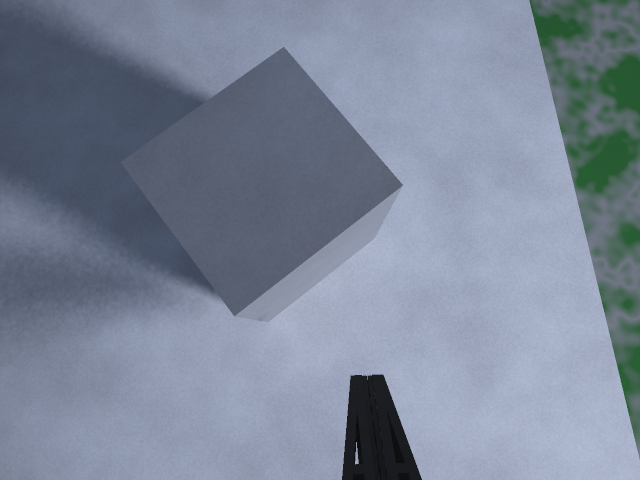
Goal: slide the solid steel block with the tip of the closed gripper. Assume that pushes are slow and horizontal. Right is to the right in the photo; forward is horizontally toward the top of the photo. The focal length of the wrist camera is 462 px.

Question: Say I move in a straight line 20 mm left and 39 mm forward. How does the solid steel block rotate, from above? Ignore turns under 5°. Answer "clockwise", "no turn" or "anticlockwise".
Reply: no turn
